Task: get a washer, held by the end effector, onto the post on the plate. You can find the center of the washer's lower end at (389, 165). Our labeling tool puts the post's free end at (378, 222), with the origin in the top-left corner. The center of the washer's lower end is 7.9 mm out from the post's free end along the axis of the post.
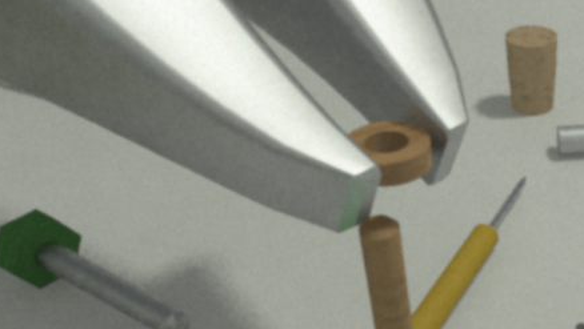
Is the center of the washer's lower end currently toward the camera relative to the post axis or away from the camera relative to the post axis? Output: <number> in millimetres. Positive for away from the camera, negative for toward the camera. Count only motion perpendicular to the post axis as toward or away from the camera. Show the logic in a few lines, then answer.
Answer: Leading end at (389, 165), post at (378, 222)
Gap along the axis ≈ 7.9 mm
Pushed straight on, it lands at (394, 203)
Its miss has a component of 17.1 px away from the camera
Scale that way ≈ 3.24 px/mm
Offset = 17.1 / 3.24 = 5.3 mm
Answer: +5.3
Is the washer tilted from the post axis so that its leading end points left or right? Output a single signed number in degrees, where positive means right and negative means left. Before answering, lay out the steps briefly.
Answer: Leading end at (389, 165)
10 mm back along its center line: (382, 112)
If it were straight, that would be at (382, 112)
The difference has a component of 0.0 px right
At about 6.29 px/mm, that's 0.0 / 6.29 = 0.0 mm
Its back end leans asin(0.0 / 10) = 0° that way
Answer: 0
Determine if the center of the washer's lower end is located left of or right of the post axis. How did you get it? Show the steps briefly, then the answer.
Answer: Leading end at (389, 165), post at (378, 222)
Gap along the axis ≈ 7.9 mm
Pushed straight on, it lands at (394, 203)
Its miss has a component of 18.8 px right
Scale that way ≈ 5.96 px/mm
Offset = 18.8 / 5.96 = 3.2 mm
Answer: right
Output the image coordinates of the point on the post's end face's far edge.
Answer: (377, 214)
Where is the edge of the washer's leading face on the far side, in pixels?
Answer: (386, 144)
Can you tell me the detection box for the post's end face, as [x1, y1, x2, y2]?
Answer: [364, 214, 392, 230]
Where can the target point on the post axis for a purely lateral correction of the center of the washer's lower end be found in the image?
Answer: (372, 183)
